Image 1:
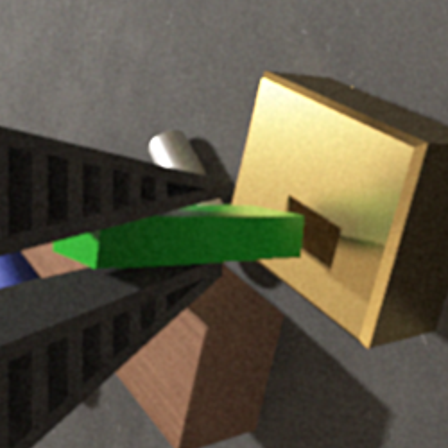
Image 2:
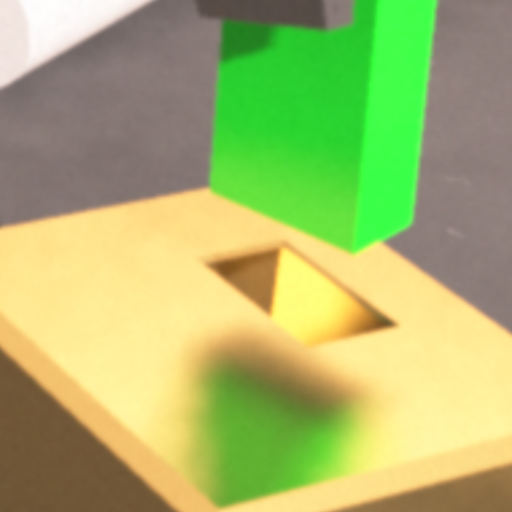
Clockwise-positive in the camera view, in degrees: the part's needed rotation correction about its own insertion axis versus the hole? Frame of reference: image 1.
17°

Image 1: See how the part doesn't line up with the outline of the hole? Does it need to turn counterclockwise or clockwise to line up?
clockwise

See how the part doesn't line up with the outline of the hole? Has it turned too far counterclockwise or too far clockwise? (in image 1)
counterclockwise

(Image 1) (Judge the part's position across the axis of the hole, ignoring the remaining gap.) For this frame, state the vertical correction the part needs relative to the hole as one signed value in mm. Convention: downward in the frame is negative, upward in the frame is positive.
-1 mm

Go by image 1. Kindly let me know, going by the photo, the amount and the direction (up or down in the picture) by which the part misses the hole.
Up, 1 mm

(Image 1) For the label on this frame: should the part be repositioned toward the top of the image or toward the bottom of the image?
Bottom

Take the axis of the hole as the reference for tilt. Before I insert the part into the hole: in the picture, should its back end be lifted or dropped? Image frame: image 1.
Dropped

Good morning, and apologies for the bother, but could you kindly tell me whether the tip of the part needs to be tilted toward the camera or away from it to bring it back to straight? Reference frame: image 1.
Toward

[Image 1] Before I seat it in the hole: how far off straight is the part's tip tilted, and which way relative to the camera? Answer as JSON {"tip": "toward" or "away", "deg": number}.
{"tip": "away", "deg": 2}
